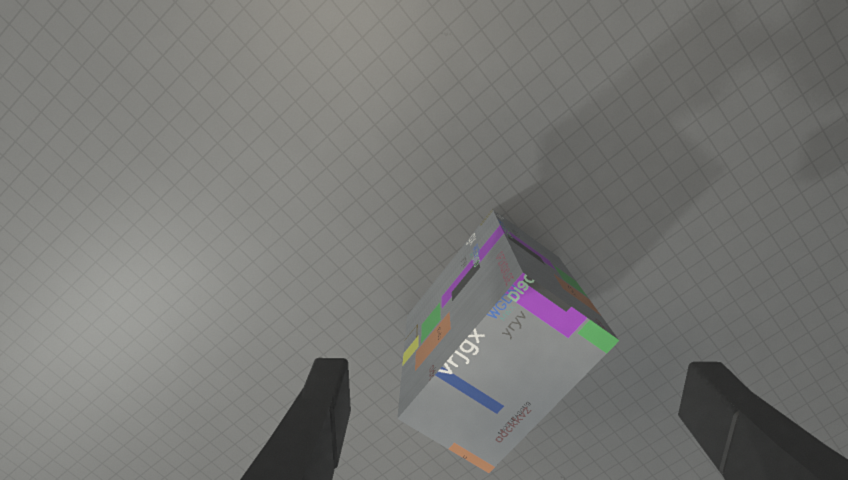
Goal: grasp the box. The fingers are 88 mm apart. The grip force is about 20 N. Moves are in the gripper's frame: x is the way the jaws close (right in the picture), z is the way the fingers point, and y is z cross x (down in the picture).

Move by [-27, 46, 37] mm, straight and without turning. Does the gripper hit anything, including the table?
No.

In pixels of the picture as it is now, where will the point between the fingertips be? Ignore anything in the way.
[418, 429]

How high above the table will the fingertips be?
46 mm

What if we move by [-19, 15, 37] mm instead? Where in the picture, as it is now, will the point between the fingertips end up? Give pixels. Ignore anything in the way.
[439, 358]
